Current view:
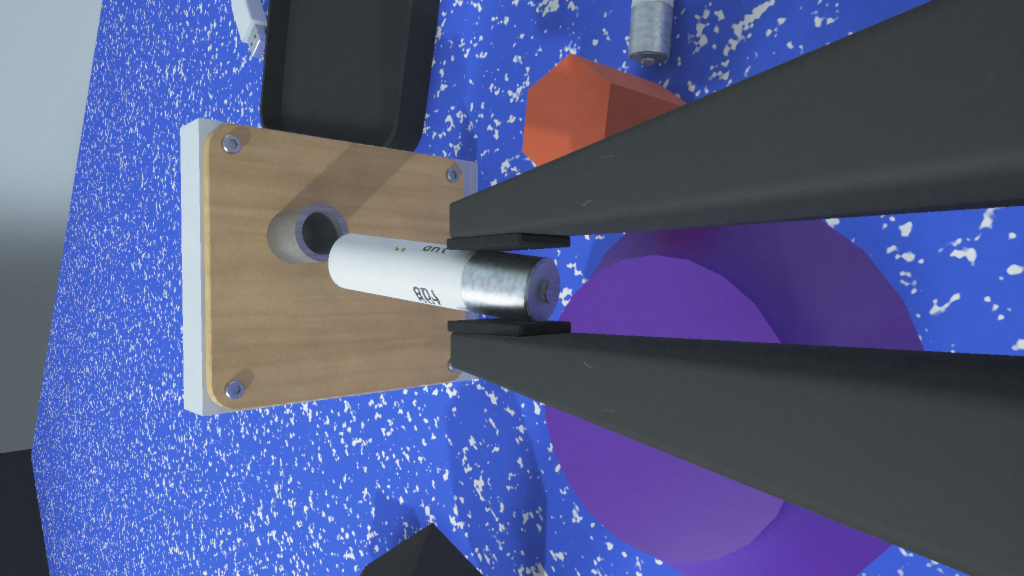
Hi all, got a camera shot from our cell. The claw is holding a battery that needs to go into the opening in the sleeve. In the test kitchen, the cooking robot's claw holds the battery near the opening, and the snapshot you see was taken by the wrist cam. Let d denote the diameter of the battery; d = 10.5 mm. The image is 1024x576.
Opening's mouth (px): (322, 232)
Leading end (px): (348, 260)
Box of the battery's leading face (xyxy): [327, 234, 368, 287]
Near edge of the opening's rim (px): (302, 234)
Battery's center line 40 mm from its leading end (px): (523, 288)
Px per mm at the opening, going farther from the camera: 3.7
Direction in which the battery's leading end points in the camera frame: [-0.83, -0.13, 0.54]
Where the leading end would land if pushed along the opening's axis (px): (260, 266)
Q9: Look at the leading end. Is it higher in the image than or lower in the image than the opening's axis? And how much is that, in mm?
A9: Lower, 6.6 mm
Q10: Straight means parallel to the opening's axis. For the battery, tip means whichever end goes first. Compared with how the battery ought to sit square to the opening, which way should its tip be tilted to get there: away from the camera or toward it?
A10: Away from the camera
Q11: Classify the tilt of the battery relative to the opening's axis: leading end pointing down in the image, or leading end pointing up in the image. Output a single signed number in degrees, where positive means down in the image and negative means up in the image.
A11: -9
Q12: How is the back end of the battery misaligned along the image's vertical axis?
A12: Tilted down
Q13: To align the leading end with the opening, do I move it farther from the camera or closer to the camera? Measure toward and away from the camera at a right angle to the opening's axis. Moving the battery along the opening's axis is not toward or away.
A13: Farther
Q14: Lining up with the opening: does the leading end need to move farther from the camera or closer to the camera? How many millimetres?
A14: Farther, 16.7 mm
